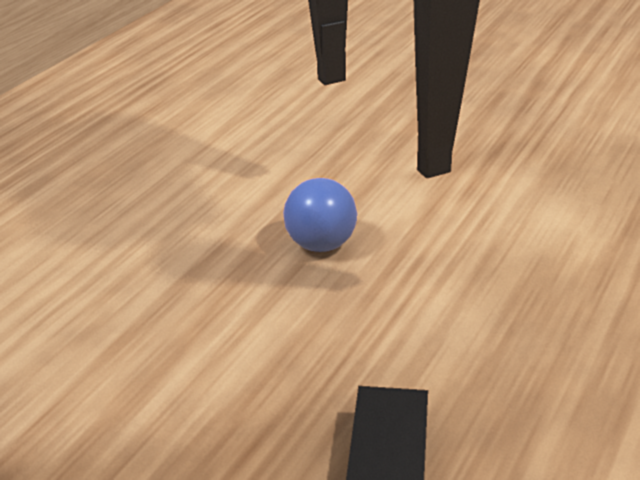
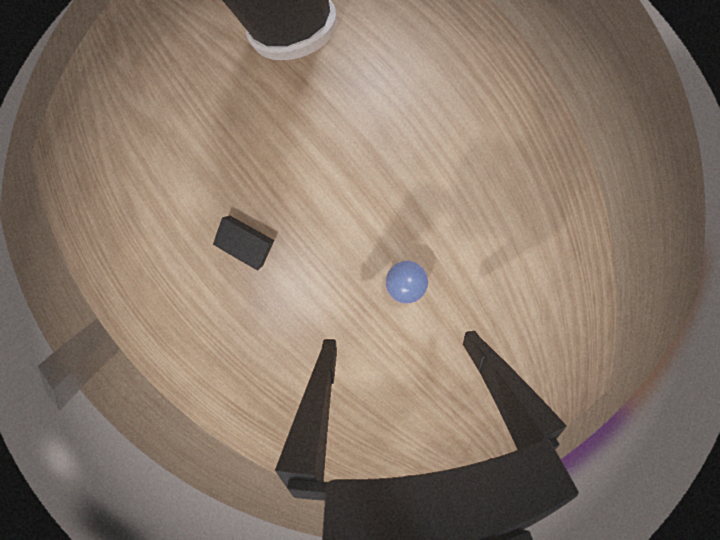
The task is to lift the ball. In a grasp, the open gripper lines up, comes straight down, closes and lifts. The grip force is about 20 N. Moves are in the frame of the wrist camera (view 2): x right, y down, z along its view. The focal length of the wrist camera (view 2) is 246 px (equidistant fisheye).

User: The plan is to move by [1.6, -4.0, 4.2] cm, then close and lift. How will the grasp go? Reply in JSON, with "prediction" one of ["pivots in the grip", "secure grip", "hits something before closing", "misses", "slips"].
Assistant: {"prediction": "secure grip"}

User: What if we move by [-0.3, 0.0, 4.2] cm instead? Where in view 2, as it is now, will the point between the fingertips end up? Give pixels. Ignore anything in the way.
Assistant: [392, 330]

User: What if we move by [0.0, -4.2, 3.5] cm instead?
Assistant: [397, 286]

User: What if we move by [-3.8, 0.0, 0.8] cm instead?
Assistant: [353, 341]

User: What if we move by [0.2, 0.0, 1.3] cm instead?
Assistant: [402, 338]
